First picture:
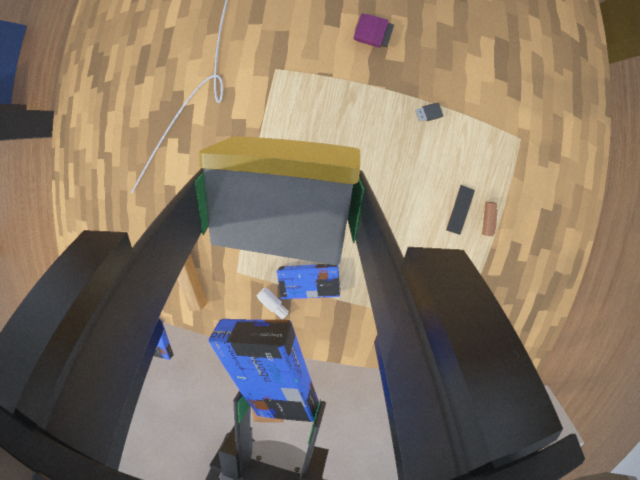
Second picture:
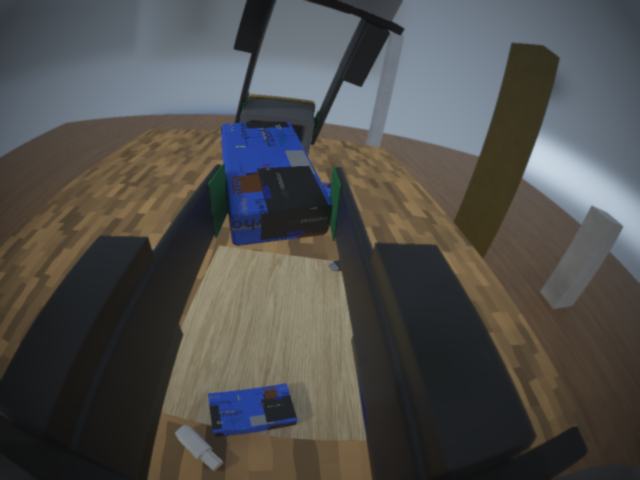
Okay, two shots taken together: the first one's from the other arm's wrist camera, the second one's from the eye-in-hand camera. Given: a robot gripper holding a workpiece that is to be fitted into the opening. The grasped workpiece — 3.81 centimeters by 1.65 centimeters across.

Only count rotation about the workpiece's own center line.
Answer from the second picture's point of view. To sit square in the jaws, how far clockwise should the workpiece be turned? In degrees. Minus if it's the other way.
-5
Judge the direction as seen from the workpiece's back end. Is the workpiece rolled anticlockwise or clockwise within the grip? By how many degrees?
clockwise, 5°
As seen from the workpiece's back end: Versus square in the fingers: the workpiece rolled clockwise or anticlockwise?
clockwise
